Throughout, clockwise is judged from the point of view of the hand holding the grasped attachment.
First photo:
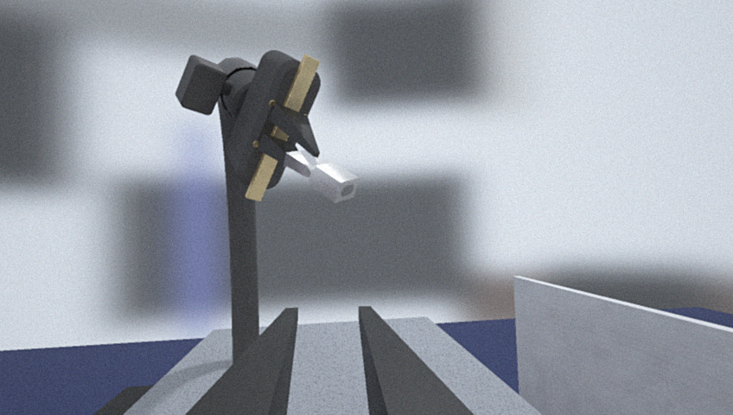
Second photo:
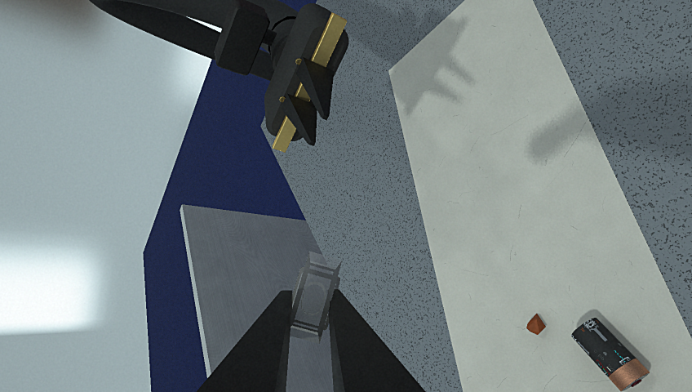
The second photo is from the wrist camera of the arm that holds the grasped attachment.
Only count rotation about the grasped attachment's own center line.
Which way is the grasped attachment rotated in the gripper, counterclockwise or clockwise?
Clockwise

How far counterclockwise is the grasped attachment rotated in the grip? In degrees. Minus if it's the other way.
-16
